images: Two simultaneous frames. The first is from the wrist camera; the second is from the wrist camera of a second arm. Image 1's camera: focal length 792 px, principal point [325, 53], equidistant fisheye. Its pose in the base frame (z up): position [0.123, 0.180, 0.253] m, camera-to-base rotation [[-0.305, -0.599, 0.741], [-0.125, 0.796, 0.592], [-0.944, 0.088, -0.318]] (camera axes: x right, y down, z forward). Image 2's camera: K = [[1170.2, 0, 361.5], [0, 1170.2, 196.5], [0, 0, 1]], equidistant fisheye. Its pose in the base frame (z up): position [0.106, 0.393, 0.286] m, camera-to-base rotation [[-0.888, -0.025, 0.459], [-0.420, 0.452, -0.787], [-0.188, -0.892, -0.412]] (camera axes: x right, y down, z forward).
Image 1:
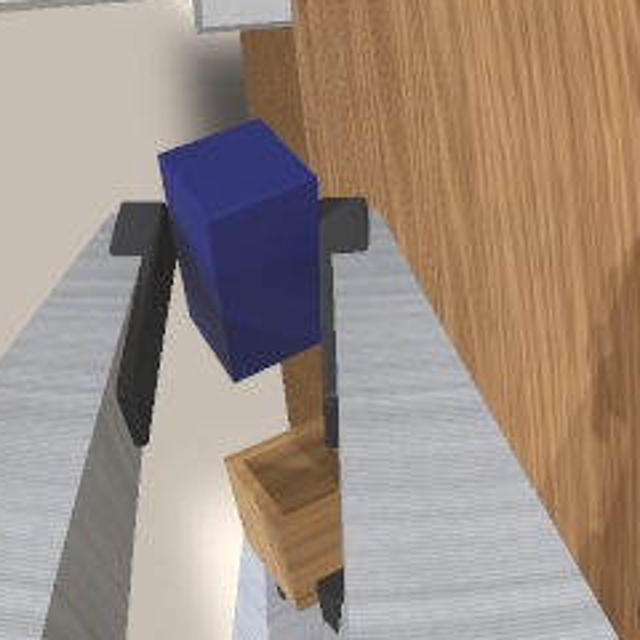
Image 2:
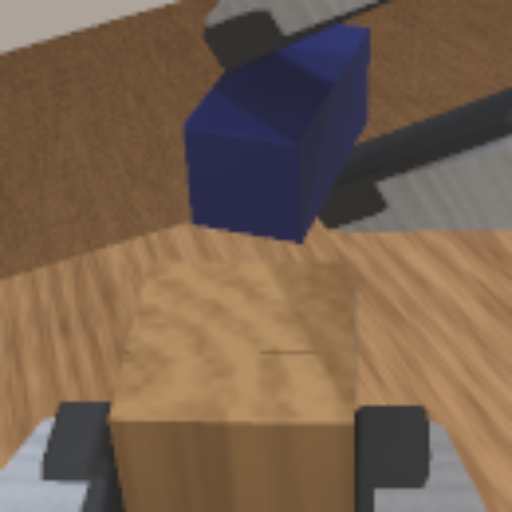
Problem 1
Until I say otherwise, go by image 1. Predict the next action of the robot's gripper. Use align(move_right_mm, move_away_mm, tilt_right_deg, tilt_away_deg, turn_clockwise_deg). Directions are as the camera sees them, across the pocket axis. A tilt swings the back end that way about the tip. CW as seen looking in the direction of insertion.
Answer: align(3.5, -2.9, -2, 16, 1)
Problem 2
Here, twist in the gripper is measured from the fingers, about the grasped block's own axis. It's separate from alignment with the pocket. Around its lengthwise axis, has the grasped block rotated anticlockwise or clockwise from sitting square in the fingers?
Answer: anticlockwise
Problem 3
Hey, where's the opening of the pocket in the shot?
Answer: [304, 468]
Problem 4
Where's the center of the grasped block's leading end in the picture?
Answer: [255, 330]
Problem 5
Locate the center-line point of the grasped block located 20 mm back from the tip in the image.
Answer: [243, 238]
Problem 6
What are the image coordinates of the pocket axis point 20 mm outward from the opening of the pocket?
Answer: [288, 381]
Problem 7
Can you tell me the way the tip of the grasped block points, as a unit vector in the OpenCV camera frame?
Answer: [0.02, 0.86, 0.51]
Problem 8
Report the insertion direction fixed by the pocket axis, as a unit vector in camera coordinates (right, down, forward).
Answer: [0.11, 0.96, 0.27]
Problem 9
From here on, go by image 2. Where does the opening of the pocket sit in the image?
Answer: [256, 344]
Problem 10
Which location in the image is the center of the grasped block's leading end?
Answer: [242, 187]
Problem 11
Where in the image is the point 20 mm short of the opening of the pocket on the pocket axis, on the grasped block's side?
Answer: [269, 240]
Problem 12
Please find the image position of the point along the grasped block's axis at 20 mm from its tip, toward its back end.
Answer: [292, 109]
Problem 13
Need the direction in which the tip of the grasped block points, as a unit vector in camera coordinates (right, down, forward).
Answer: [-0.27, 0.55, -0.79]
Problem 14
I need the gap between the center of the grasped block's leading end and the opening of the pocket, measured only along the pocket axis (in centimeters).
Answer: 2.89
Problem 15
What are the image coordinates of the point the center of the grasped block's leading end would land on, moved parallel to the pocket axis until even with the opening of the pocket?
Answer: [218, 327]
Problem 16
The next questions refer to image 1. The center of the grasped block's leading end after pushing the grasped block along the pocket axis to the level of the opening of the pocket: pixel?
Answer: [282, 461]
